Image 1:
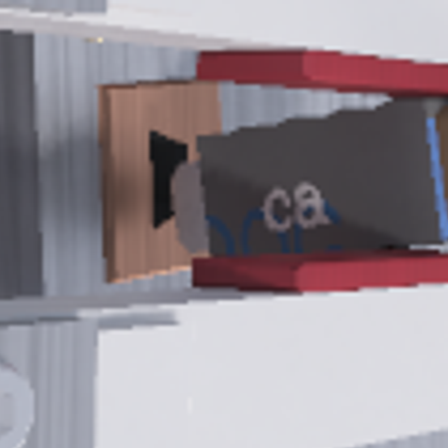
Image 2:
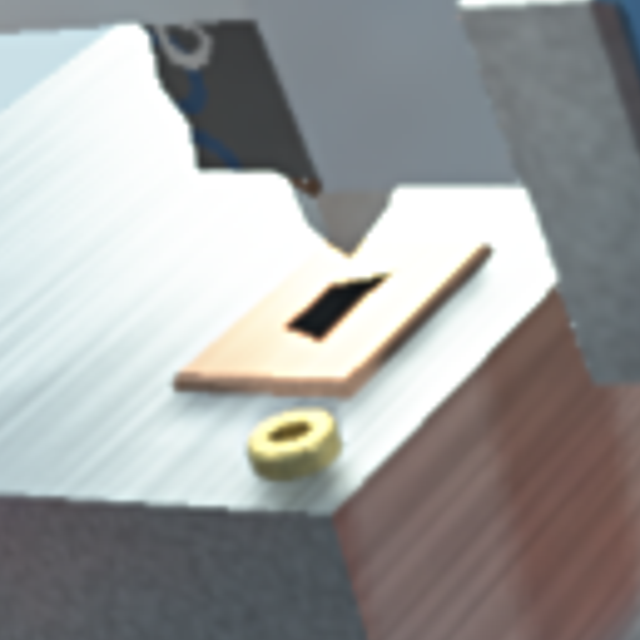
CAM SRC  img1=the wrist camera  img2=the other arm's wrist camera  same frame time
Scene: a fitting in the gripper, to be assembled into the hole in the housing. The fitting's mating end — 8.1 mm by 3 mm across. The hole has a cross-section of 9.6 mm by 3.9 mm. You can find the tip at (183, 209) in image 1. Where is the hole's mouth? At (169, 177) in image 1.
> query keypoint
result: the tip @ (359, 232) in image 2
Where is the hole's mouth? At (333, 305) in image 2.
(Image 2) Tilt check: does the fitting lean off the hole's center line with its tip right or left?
right
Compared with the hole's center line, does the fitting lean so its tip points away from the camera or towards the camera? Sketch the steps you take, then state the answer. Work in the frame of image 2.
If it were straight, the fitting would be seen about 68° from end-on
It's seen about 58° from end-on
Its back end leans 68 - 58 = 10° towards the camera, so its tip points away from the camera
Answer: away
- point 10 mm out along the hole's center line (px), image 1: (246, 188)
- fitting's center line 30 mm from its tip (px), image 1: (421, 173)
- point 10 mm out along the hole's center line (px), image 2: (289, 151)
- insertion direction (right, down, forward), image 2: [0.22, 0.83, 0.51]
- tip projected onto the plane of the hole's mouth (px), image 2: (374, 286)
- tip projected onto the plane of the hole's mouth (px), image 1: (156, 205)
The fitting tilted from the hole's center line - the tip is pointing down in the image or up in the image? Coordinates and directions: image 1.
down
